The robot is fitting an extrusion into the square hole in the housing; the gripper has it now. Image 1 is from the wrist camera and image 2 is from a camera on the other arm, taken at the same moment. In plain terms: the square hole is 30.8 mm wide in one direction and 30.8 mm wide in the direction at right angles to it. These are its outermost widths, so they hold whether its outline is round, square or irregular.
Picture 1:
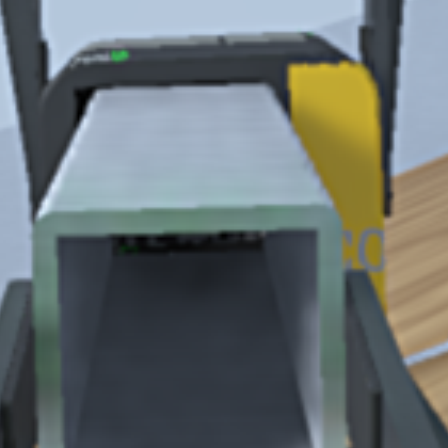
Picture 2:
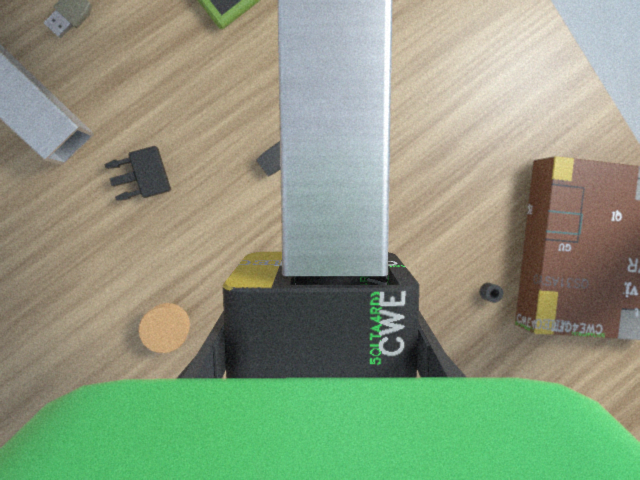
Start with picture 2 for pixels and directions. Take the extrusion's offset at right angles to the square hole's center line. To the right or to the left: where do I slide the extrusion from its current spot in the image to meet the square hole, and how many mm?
To the right, 2 mm
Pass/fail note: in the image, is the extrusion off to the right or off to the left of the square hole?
Off to the left
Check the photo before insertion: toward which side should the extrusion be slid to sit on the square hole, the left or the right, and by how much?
The right, 2 mm
